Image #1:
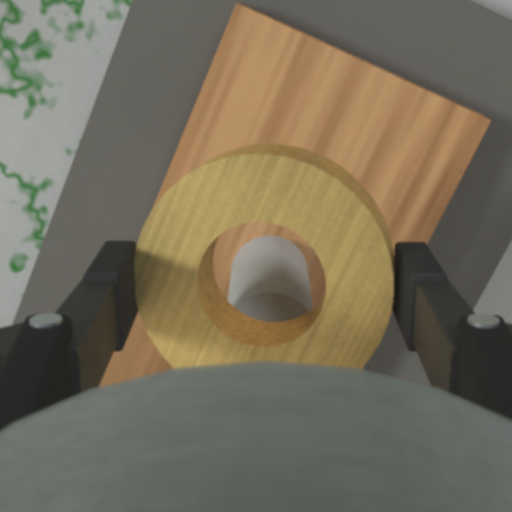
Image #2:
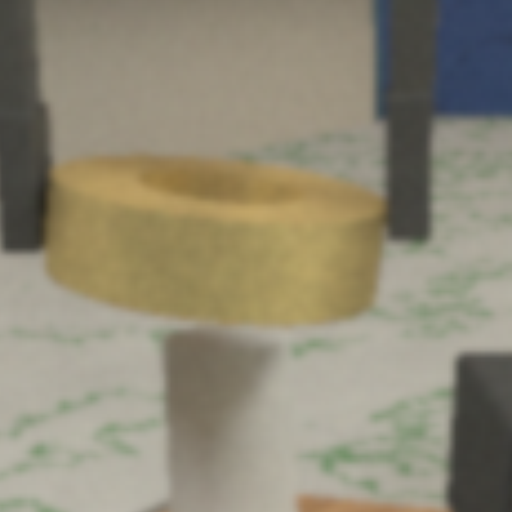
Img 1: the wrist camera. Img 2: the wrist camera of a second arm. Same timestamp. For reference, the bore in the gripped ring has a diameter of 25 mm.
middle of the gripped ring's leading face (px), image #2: (209, 282)
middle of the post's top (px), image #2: (226, 336)
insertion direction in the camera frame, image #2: [0.05, 0.97, 0.22]
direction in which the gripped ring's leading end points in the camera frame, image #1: [0.13, -0.27, 0.95]
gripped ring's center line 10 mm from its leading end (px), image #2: (216, 217)
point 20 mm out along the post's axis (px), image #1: (270, 373)
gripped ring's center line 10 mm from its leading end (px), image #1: (264, 278)
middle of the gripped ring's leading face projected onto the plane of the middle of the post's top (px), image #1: (271, 247)
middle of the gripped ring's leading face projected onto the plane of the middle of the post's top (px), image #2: (212, 362)
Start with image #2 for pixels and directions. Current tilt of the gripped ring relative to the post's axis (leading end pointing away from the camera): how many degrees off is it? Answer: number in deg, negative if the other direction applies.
4.0
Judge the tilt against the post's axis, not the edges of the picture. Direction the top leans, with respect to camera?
Toward the camera.
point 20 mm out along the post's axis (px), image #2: (222, 214)
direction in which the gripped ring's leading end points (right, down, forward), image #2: [-0.09, 0.95, 0.30]
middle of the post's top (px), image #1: (270, 335)
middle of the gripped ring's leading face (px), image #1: (272, 265)
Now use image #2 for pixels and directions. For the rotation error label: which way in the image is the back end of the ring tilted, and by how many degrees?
Right, 8.2°
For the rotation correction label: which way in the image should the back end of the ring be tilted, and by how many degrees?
Left, 8.2°
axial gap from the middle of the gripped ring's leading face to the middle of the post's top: 12 mm
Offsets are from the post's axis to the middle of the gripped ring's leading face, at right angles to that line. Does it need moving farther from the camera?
Yes.
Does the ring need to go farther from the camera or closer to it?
Farther from the camera, by 21 mm.
